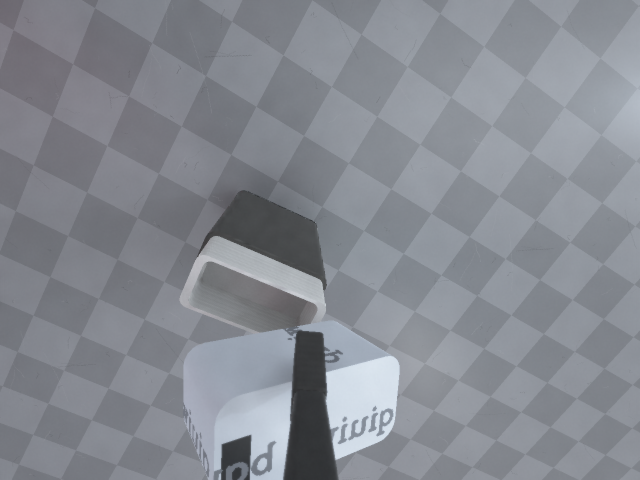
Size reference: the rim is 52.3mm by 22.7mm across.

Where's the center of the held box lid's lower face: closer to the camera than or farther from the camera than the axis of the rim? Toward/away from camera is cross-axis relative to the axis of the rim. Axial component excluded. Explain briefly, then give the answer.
Leading end at (270,369), rim at (254,305)
Gap along the axis ≈ 19.0 mm
Pushed straight on, it lands at (273,338)
Its miss has a component of 30.3 px farther from the camera
Scale that way ≈ 2.3 px/mm
Offset = 30.3 / 2.3 = 13.2 mm
Answer: farther

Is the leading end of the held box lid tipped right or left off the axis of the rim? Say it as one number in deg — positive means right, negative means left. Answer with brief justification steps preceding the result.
Leading end at (270,369)
10 mm back along its center line: (283,383)
If it were straight, that would be at (268,389)
The difference has a component of 14.1 px right
At about 3.13 px/mm, that's 14.1 / 3.13 = 4.5 mm
Its rear end leans asin(4.5 / 10) = 27° that way, so its leading end points left
Answer: -27

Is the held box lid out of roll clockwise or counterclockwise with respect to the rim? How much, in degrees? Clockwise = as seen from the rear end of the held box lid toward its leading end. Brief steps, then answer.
Across its leading end, its midline runs from (183,390) to (339,353)
Matched to the rim, that would run from (189,358) to (334,378)
So it's rolled about 20° counterclockwise
Answer: counterclockwise, 20°

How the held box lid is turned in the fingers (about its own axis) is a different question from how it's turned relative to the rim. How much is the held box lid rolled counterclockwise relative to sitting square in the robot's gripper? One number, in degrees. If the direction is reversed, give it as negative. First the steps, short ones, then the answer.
Across its leading end, its midline runs from (183,390) to (339,353)
Square in the fingers, that would run from (183,393) to (339,350)
So it's rolled about 2° clockwise
Answer: -2

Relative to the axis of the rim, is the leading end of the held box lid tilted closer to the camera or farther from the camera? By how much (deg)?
farther, 12°

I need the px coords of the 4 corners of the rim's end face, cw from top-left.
(198,252), (329,306), (303,352), (176,304)

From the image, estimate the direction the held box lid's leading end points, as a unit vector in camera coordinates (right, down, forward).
[-0.53, -0.16, 0.83]

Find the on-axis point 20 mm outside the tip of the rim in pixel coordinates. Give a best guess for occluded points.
(247,334)

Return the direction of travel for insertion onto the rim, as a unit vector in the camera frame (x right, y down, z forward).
[-0.06, -0.30, 0.95]
